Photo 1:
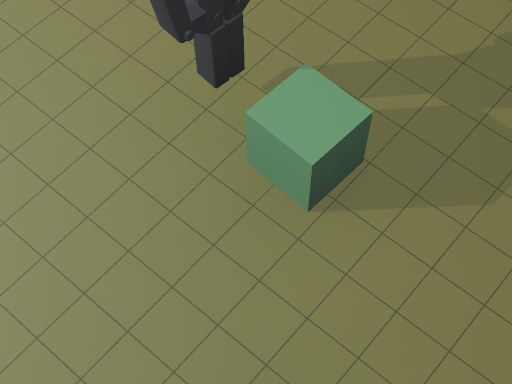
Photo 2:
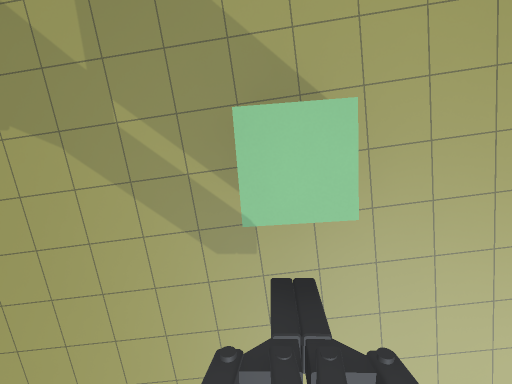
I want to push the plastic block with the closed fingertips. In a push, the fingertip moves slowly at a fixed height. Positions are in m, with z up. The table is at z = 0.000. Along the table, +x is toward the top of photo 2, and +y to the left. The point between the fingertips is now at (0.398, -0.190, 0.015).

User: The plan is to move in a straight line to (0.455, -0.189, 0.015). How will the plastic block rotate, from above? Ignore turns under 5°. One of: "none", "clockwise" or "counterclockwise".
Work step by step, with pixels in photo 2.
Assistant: The push goes from (292, 293) to (292, 155).
In photo 2, it goes mostly up.
The center of mass is at (292, 158).
The push's line passes through the center of mass.
Pushing up, through the center of mass, slides it with almost no turn.
Answer: none
